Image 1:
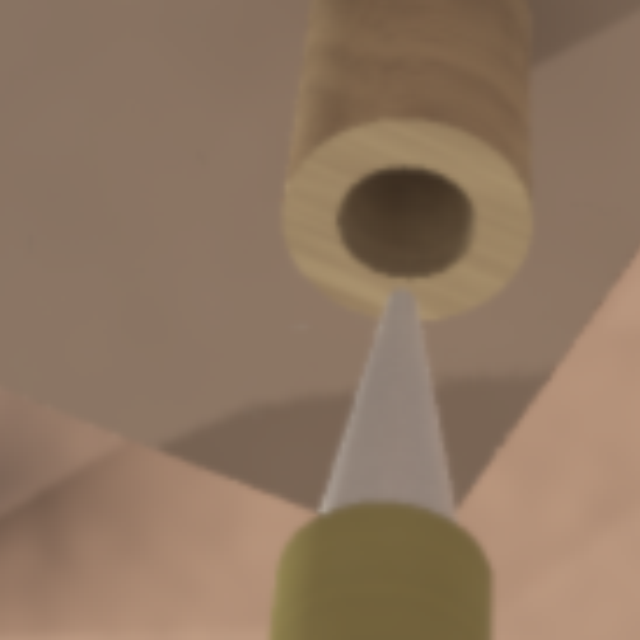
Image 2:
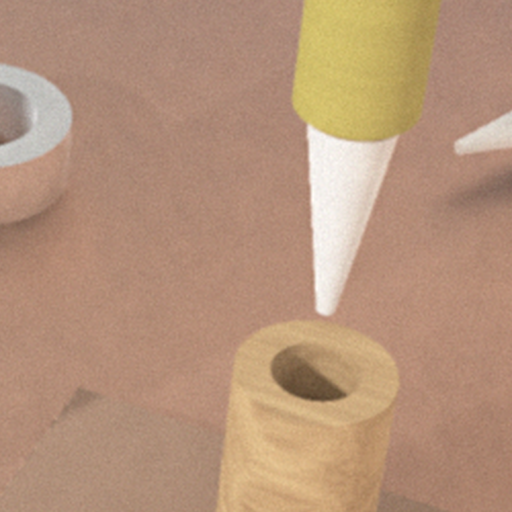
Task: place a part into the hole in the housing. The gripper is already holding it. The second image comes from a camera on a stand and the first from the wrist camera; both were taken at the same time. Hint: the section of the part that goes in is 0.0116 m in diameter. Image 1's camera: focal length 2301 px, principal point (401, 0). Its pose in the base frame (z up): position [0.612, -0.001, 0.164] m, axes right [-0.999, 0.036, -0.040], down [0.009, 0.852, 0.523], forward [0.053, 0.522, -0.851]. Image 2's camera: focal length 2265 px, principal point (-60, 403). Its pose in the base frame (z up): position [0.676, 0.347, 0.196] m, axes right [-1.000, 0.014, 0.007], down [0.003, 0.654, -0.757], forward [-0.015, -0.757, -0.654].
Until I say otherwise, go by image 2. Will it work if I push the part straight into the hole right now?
Yes. It's lined up and straight, so slide it straight in.
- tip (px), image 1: (402, 300)
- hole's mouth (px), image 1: (406, 223)
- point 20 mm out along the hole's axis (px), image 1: (397, 377)
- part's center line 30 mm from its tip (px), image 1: (385, 567)
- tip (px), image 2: (325, 309)
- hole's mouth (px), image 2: (316, 371)
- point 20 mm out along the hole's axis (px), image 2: (334, 250)
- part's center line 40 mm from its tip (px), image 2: (366, 42)
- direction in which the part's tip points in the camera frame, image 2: [-0.01, 0.76, 0.65]
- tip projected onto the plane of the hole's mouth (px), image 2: (316, 371)
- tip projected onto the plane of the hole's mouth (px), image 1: (407, 223)
